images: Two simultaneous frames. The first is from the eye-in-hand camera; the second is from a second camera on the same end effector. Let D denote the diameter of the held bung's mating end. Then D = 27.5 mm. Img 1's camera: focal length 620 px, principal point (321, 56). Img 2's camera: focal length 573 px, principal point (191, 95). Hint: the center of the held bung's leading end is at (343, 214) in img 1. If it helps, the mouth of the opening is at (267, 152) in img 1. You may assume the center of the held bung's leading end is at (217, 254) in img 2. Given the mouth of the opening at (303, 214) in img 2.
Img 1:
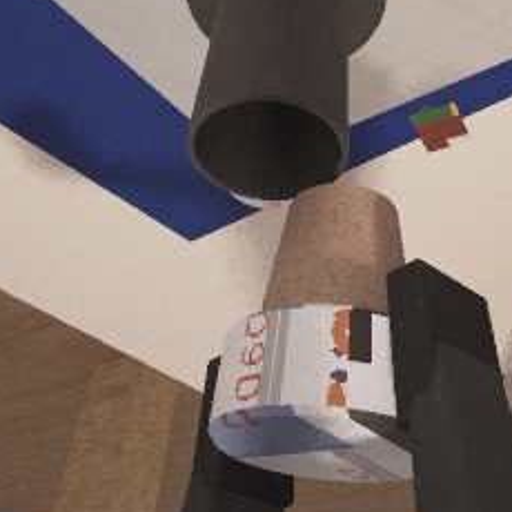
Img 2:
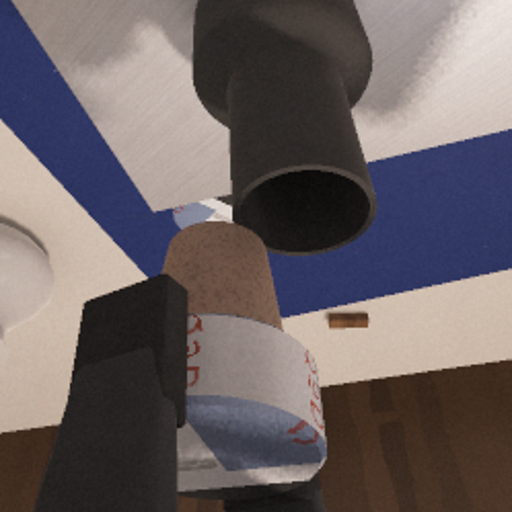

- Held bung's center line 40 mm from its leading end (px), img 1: (329, 436)
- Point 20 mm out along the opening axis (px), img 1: (256, 244)
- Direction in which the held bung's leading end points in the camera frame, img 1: [0.08, -0.70, 0.71]
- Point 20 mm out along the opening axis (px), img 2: (317, 297)
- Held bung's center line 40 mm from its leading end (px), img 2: (211, 443)
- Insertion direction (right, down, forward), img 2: [0.02, -0.64, 0.77]
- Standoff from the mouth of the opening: 3 mm
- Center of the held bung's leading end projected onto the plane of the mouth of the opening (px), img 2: (217, 243)
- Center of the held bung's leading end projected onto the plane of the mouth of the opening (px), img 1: (343, 202)

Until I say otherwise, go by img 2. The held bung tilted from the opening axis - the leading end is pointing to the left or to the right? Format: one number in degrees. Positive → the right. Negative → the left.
2

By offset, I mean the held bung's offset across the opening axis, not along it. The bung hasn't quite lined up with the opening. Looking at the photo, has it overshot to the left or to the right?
It has overshot to the left.

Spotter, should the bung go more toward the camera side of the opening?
Yes

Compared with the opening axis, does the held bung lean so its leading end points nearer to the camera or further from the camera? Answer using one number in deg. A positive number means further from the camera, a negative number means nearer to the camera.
4

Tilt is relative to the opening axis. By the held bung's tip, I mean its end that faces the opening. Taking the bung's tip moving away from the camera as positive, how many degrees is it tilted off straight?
4°

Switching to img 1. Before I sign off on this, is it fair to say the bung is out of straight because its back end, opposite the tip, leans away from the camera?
Yes

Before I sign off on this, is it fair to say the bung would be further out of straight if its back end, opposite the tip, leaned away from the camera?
Yes

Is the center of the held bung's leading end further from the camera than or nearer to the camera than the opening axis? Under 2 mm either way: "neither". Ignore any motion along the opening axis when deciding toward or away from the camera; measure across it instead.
Further

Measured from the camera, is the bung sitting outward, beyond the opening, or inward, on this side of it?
Outward
